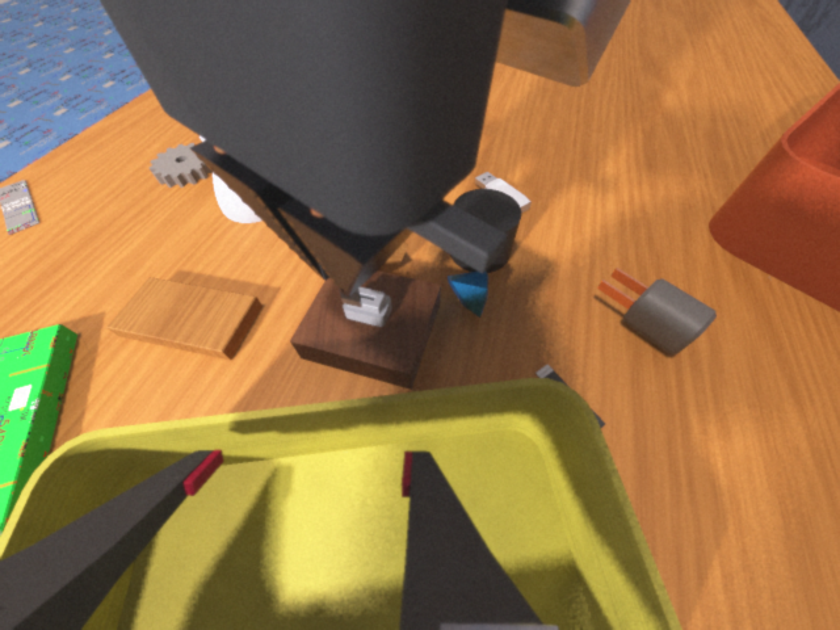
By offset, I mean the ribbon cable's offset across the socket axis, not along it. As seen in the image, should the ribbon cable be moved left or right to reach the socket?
Right

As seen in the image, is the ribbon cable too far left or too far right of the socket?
Too far left

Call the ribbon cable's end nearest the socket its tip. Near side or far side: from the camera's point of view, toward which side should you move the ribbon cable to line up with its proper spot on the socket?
Far side

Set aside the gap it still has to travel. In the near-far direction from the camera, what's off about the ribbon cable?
It's too near the camera.

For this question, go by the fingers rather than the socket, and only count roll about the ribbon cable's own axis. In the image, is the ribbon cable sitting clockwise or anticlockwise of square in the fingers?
anticlockwise

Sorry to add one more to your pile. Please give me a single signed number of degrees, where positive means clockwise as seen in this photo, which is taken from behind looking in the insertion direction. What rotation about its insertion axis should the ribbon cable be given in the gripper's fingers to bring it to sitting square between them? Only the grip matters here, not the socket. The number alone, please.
24
